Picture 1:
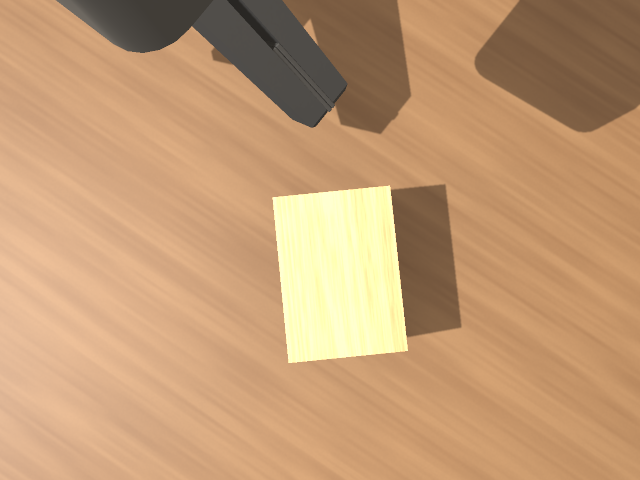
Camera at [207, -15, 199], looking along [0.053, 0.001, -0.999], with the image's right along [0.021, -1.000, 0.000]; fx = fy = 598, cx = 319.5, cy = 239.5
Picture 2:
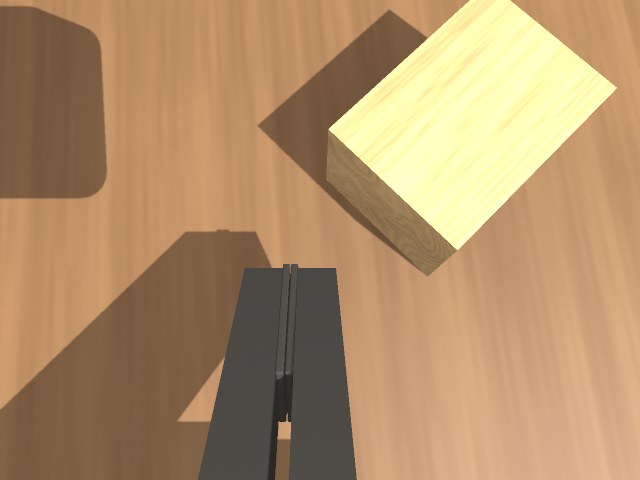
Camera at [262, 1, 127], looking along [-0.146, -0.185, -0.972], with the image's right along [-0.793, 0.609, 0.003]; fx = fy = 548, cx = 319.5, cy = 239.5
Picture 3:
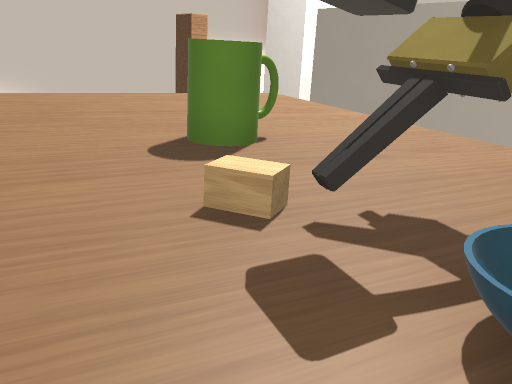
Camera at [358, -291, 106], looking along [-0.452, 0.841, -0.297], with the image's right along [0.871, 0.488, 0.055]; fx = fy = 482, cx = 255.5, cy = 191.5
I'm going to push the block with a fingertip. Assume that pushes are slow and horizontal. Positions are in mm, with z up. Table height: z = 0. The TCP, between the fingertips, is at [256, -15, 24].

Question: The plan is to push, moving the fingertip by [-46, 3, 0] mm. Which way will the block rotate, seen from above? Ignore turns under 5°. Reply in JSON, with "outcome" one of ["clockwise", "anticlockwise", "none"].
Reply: {"outcome": "anticlockwise"}
